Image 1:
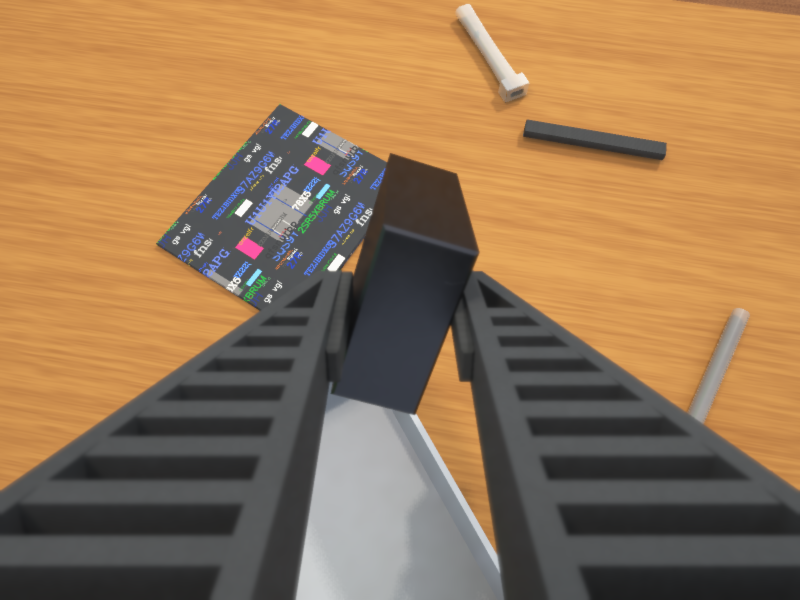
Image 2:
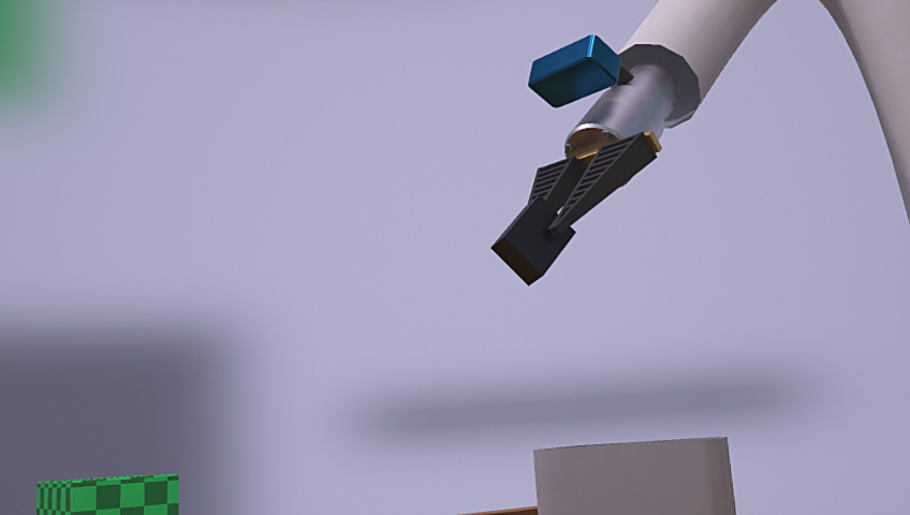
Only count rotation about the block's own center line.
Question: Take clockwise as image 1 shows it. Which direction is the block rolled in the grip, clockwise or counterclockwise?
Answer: Clockwise

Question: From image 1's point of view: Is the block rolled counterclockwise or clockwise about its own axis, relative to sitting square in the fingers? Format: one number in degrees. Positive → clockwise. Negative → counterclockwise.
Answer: 17

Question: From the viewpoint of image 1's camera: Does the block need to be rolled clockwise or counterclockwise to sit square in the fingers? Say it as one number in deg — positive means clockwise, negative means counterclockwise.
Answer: -17

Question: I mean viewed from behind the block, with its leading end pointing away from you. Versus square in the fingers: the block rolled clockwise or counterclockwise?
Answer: Clockwise

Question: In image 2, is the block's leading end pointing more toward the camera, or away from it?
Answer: Toward

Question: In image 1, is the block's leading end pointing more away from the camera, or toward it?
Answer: Away
